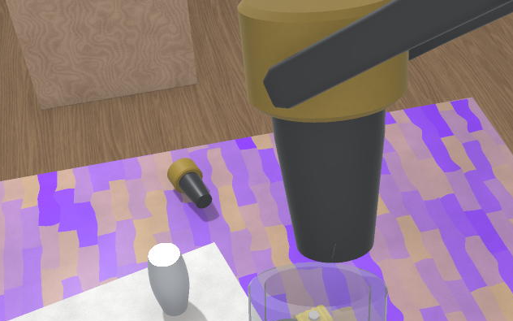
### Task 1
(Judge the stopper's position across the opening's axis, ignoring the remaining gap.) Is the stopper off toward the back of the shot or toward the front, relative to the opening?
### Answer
Toward the back
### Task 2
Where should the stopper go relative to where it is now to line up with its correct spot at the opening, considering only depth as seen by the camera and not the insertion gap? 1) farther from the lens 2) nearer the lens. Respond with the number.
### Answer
2
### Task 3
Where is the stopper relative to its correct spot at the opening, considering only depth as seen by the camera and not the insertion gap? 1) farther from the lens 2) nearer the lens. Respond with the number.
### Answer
1
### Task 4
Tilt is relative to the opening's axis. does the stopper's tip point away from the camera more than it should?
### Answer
yes
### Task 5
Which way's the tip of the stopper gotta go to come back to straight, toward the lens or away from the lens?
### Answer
Toward
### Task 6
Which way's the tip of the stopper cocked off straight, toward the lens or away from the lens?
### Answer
Away
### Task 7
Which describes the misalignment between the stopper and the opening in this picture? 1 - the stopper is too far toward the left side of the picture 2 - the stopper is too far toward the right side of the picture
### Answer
2
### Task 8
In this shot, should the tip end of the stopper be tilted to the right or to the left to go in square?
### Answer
It should be tilted to the left.
